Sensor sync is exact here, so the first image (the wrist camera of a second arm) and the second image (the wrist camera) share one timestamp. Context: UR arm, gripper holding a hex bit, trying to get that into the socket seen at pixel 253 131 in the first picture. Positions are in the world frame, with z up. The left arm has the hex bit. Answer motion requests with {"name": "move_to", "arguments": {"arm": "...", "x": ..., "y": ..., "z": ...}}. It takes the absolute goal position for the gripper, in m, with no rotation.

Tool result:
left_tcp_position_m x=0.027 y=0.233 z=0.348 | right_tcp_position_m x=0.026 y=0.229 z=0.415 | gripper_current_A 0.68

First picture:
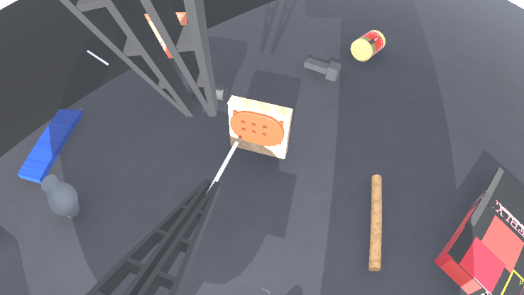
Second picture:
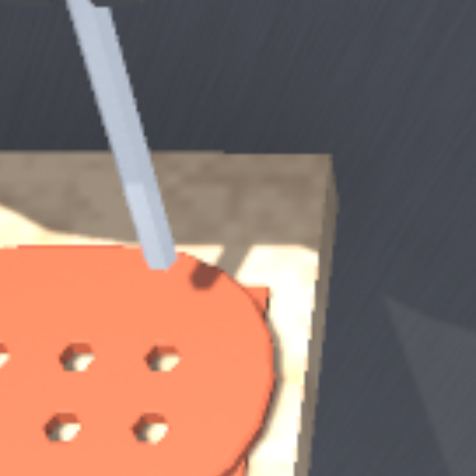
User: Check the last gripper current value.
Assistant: 0.68 A
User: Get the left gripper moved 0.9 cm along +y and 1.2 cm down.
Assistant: {"name": "move_to", "arguments": {"arm": "left", "x": 0.027, "y": 0.242, "z": 0.336}}
